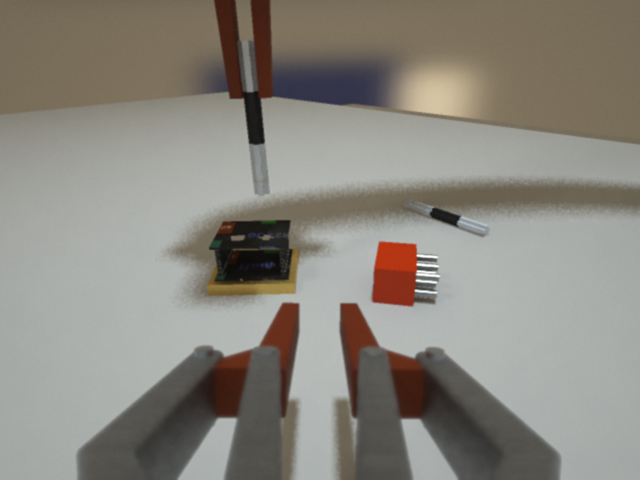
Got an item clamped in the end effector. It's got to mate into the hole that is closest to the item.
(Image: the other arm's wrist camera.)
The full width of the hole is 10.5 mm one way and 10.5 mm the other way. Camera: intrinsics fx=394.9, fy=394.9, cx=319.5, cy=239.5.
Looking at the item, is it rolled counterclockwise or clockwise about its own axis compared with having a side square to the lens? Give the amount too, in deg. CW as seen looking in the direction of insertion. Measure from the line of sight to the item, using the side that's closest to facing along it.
Hard to tell from this view: probably between 24° clockwise and 8° counterclockwise. I'd look again from closer, or from another side.
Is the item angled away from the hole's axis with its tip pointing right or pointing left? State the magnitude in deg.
0°
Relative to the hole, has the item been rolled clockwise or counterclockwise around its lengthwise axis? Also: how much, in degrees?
Unclear from this view: somewhere between 17° clockwise and 15° counterclockwise. A closer look or another angle would help.
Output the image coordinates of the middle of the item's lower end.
[262, 193]
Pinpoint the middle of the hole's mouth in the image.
[266, 236]
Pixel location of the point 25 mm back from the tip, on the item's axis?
[258, 154]
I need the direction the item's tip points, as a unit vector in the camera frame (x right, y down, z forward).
[0.03, 0.90, 0.44]
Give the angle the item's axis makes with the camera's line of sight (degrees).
71
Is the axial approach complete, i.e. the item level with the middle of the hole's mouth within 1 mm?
No
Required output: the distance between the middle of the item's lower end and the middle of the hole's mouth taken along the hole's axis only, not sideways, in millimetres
29.9
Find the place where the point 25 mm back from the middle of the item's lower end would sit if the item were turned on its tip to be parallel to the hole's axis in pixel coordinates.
[258, 154]
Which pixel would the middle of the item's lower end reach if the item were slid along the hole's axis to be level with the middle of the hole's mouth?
[266, 236]
